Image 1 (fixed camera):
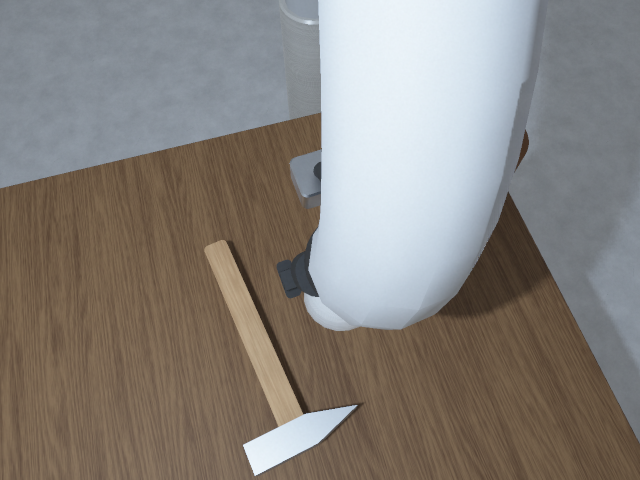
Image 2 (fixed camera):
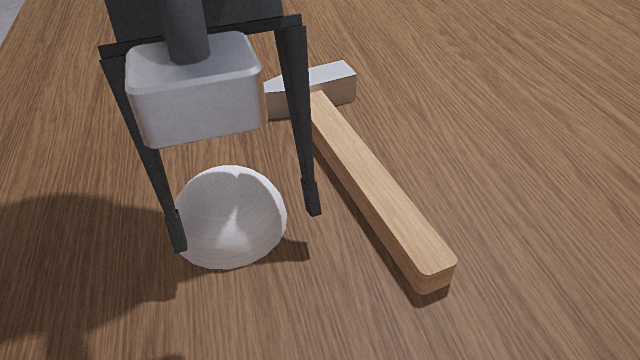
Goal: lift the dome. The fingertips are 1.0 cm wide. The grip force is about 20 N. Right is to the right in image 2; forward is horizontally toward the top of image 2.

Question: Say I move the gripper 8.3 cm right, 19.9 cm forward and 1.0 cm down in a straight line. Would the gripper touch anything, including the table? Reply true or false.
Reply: true
